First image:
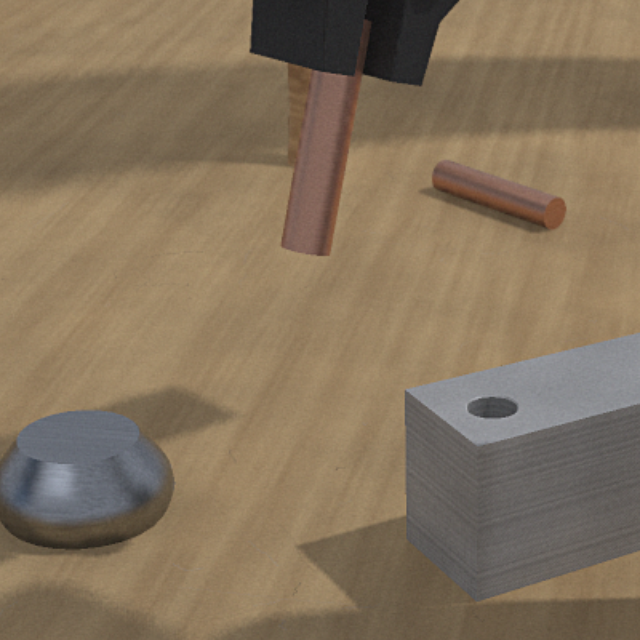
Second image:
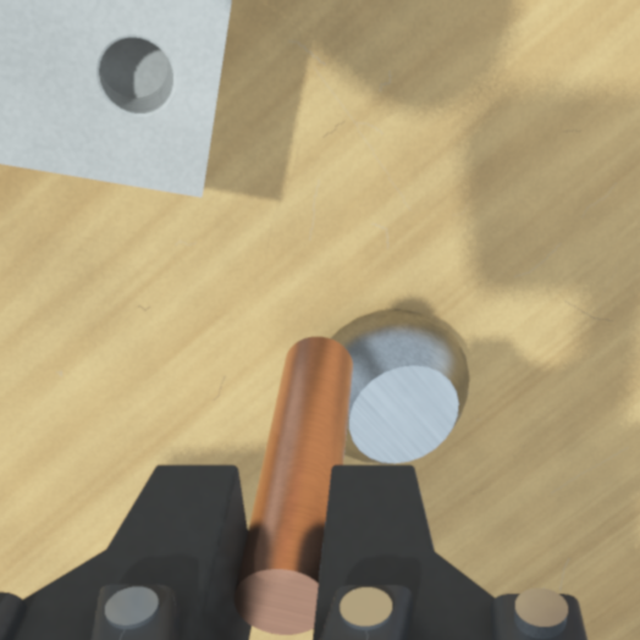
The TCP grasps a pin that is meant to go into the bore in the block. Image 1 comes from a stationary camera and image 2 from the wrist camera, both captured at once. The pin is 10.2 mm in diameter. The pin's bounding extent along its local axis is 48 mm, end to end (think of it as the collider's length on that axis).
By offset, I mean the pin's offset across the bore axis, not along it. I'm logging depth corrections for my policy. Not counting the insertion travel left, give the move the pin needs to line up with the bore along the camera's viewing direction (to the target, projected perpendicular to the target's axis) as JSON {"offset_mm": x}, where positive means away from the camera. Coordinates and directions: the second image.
{"offset_mm": -38.7}
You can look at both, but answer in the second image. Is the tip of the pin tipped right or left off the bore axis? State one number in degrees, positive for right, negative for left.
17
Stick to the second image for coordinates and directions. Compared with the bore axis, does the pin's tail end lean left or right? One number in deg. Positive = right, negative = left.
-17
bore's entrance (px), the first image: [492, 406]
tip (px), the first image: [305, 250]
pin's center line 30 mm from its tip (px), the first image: [331, 105]
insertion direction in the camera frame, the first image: [-0.05, 0.90, 0.44]
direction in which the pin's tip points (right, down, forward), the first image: [-0.21, 0.96, 0.19]
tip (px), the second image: [319, 366]
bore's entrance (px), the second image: [137, 76]
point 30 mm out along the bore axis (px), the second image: [152, 134]
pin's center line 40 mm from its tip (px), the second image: [289, 551]
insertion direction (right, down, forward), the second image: [-0.29, -0.57, 0.77]
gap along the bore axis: 30.1 mm
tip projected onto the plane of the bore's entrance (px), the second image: [281, 283]
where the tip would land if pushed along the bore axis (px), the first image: [310, 382]
